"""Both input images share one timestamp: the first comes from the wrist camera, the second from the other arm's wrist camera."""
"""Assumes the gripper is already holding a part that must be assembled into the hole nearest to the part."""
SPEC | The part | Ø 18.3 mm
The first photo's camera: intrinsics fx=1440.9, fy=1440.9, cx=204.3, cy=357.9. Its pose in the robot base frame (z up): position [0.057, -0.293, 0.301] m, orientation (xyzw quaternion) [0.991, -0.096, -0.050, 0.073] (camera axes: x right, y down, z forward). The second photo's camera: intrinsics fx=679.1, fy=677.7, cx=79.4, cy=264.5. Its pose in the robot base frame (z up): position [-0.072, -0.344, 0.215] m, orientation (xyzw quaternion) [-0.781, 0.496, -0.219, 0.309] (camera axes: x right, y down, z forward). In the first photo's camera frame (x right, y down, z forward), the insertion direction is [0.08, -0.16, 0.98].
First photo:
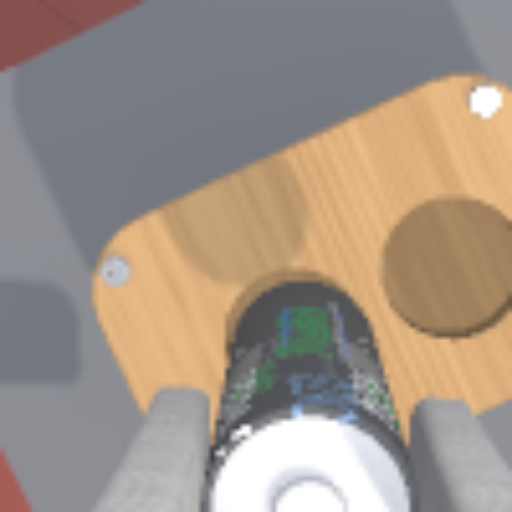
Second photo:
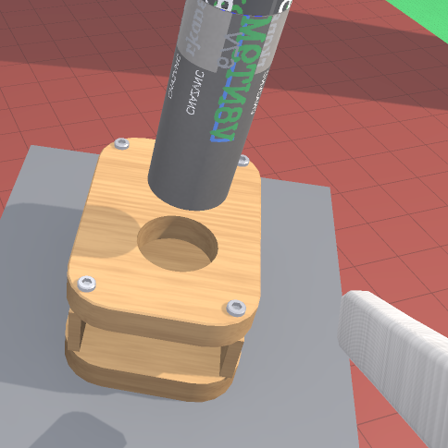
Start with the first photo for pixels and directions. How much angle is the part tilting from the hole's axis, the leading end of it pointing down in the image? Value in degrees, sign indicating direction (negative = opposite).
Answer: -3.3
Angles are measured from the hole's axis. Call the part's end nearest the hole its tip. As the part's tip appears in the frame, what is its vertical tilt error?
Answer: Tip tilted up
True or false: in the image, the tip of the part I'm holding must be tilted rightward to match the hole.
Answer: True
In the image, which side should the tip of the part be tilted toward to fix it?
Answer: Right
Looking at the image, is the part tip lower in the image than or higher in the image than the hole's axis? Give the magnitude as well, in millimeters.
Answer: higher, 0.8 mm
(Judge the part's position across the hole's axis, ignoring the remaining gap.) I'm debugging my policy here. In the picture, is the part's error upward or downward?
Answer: Upward
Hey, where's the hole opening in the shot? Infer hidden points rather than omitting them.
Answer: (294, 338)
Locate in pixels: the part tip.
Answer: (303, 350)
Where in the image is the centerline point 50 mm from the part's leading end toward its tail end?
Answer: (307, 461)
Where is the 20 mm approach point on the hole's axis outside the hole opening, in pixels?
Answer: (291, 361)
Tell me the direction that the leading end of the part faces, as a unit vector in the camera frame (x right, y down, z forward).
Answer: [0.06, -0.21, 0.98]
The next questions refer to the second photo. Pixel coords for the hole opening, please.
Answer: (177, 242)
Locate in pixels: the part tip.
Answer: (187, 185)
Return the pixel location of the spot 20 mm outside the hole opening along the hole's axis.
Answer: (189, 176)
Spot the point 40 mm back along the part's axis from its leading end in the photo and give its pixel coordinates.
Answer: (233, 16)
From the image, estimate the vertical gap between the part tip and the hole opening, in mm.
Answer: 16.4 mm
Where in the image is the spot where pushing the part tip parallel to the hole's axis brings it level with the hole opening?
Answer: (177, 238)
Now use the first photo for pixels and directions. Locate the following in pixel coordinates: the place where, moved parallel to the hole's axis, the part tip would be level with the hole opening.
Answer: (305, 333)
